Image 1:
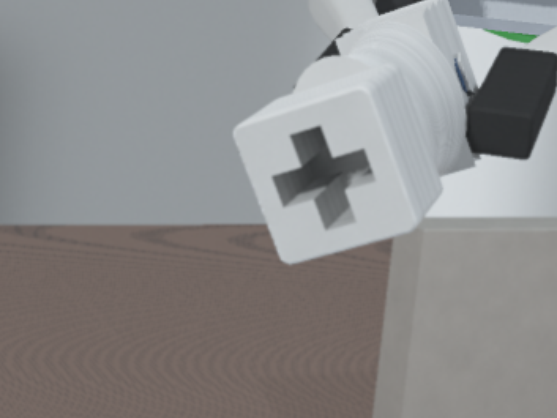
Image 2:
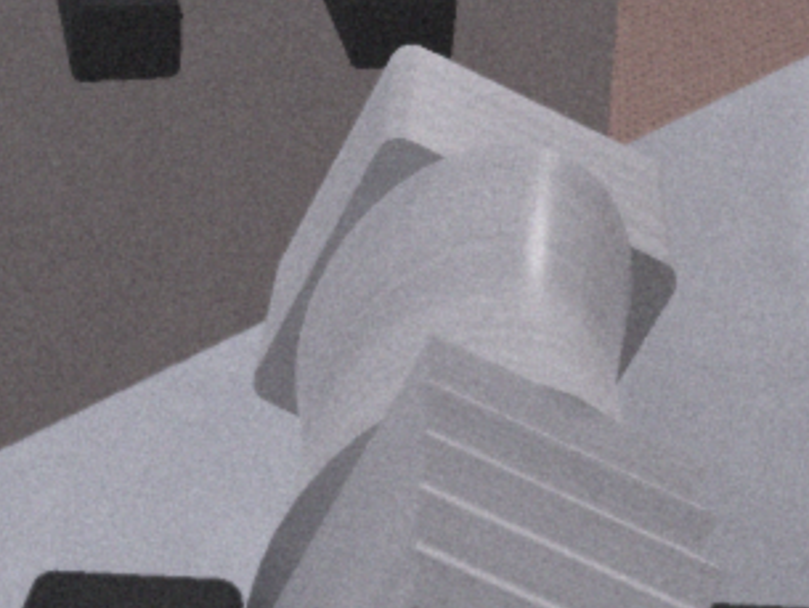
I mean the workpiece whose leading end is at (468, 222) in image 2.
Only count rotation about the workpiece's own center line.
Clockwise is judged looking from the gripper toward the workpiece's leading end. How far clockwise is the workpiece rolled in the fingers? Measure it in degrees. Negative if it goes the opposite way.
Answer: 25

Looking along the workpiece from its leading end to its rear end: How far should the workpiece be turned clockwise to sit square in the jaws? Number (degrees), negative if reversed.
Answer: 25

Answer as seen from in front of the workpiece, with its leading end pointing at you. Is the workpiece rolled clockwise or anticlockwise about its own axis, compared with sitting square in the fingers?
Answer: anticlockwise

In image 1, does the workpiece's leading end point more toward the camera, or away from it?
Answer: toward
